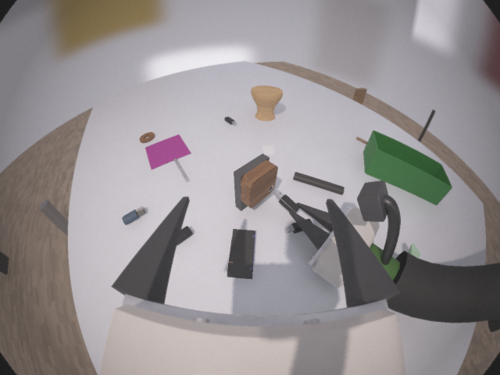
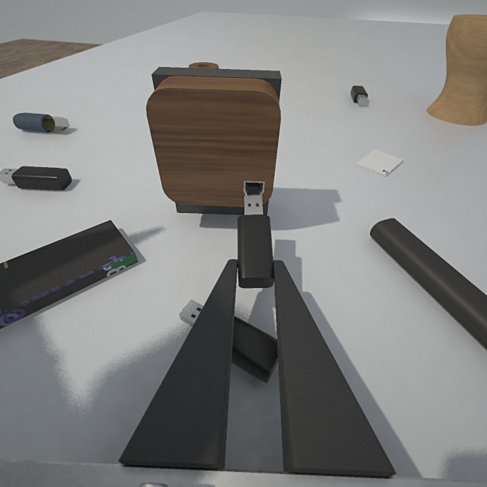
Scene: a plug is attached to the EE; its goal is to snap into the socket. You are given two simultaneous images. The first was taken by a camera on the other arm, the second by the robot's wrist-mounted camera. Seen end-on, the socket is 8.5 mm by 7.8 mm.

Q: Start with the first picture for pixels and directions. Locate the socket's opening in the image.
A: [271, 188]
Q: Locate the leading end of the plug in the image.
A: [275, 192]
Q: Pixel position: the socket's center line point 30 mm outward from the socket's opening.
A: [286, 200]
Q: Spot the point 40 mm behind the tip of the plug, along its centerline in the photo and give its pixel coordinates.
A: [296, 210]
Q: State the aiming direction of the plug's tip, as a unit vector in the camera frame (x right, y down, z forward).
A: [-0.71, -0.66, 0.24]
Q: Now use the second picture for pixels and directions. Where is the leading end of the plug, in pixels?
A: [252, 200]
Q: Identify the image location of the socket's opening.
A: [253, 189]
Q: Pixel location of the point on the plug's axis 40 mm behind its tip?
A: [255, 280]
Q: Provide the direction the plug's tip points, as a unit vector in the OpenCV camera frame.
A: [-0.01, -0.86, 0.52]
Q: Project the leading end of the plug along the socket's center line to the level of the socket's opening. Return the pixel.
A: [253, 188]
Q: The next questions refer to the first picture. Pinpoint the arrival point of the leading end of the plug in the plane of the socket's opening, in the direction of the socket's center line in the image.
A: [270, 188]
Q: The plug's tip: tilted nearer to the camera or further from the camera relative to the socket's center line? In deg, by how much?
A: nearer, 12.9°
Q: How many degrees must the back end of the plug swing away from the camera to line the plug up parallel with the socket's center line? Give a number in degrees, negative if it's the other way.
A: -12.9
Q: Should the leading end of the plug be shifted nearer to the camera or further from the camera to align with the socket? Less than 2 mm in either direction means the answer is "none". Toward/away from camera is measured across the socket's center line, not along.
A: none
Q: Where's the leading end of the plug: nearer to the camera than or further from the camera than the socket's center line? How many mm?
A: nearer, 0.6 mm
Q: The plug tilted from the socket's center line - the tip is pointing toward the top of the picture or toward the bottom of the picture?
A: up
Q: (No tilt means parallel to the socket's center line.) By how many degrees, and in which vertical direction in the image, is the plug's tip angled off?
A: 6.4° up
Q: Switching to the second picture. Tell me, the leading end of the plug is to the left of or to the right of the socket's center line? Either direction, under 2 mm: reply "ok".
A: ok
